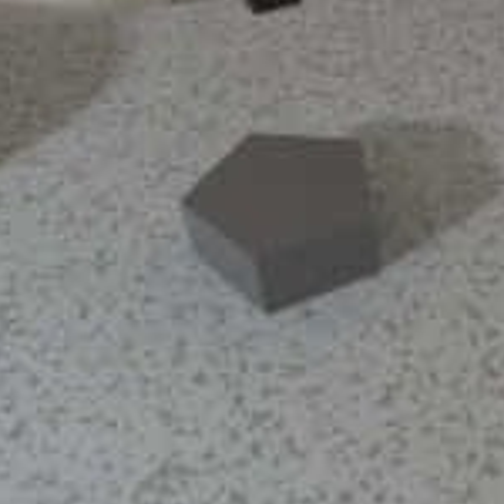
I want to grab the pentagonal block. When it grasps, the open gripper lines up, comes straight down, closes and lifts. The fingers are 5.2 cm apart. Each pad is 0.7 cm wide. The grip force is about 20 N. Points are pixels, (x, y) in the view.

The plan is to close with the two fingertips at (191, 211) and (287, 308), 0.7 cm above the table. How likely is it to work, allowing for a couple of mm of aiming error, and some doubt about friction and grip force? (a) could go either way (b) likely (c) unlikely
b
